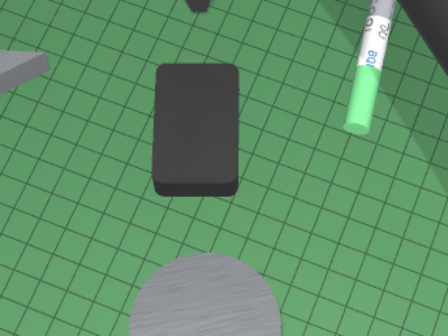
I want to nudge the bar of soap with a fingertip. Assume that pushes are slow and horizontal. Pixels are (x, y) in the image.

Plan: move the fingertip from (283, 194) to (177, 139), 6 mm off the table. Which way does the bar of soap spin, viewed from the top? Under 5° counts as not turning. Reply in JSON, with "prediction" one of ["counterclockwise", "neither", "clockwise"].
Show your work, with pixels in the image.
In the image, it goes mostly left.
The center of mass is at (196, 129).
The push's line passes below the center of mass.
Pushing left, below the center of mass, turns it clockwise.
Answer: {"prediction": "clockwise"}
